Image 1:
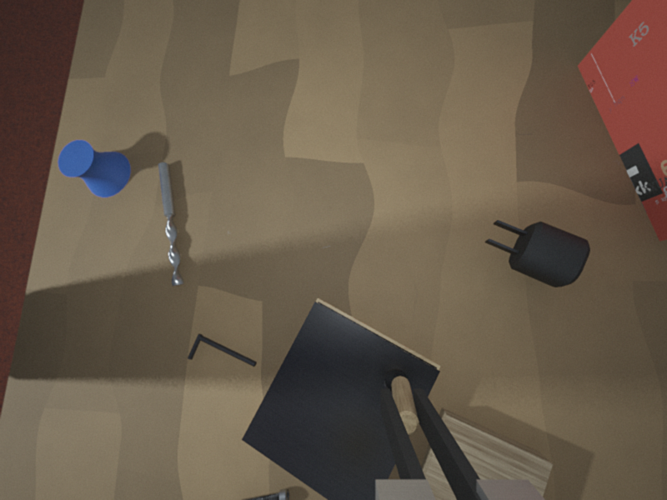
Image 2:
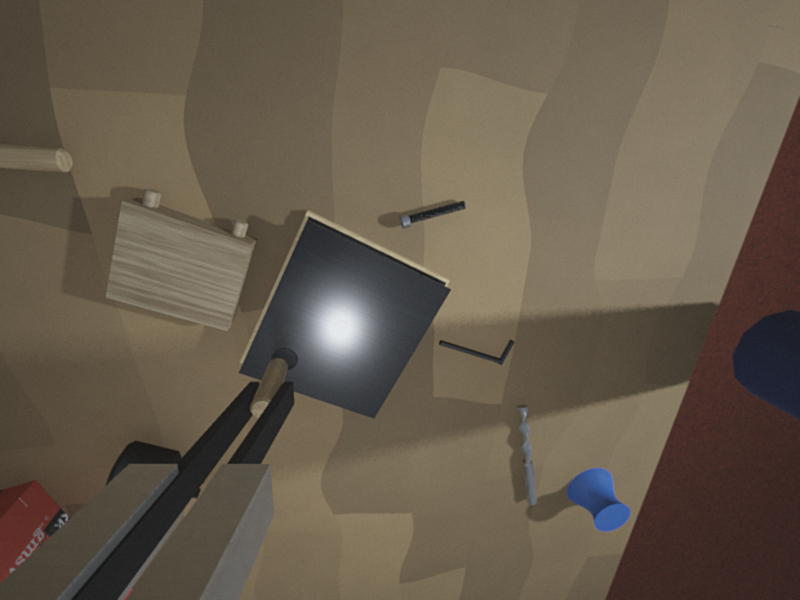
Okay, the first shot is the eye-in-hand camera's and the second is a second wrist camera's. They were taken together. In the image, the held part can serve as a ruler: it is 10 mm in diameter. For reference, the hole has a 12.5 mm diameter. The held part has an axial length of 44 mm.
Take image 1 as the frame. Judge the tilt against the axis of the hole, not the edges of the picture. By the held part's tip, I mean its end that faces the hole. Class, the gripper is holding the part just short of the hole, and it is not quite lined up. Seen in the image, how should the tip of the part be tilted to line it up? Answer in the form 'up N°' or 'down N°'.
down 7°
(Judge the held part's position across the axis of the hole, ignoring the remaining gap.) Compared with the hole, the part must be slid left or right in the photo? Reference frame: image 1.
Left
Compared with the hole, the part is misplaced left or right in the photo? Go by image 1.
Right
